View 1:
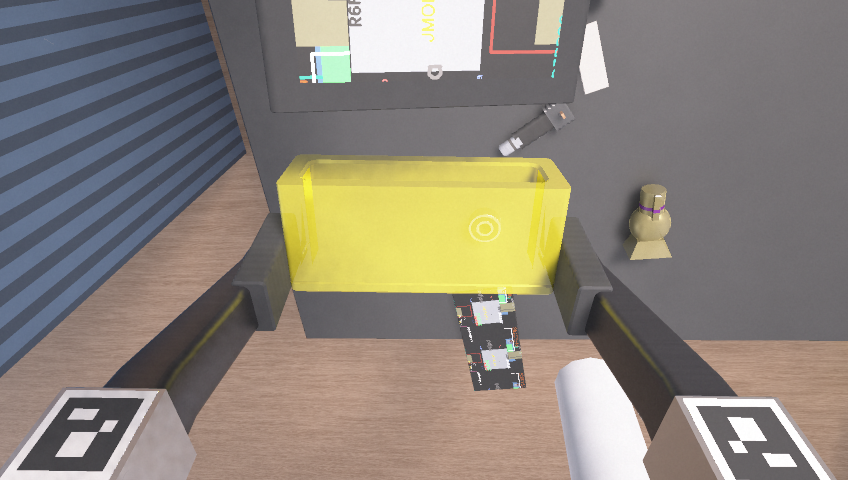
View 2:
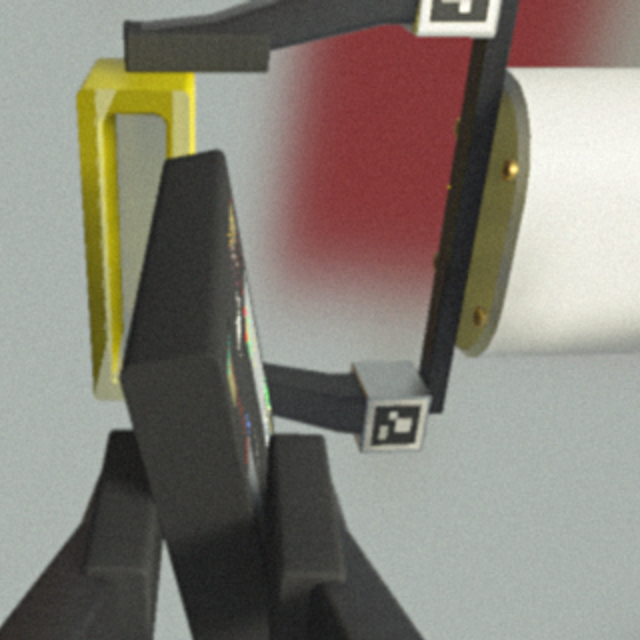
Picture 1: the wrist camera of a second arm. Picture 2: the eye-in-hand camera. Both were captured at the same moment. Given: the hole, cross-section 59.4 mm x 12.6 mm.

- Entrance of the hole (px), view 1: [423, 170]
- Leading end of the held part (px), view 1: [426, 101]
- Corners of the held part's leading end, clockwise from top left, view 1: [274, 99], [551, 91], [576, 103], [269, 113]
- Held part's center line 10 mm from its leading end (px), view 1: [427, 46]
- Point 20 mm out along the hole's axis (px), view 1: [425, 88]
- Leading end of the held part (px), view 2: [222, 303]
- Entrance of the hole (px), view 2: [137, 261]
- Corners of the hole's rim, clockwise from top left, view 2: [101, 115], [165, 116], [167, 384], [113, 383]
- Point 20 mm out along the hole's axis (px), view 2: [128, 300]
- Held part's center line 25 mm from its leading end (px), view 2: [221, 364]
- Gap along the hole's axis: 20.9 mm
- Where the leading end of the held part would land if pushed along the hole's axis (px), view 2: [223, 262]
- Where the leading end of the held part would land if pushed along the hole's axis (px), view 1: [424, 199]
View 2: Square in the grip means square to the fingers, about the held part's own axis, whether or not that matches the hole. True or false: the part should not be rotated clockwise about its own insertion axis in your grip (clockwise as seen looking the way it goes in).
False
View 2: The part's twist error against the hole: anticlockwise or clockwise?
The twist error is anticlockwise.
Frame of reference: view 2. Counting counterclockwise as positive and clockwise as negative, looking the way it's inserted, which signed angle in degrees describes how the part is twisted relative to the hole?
12°
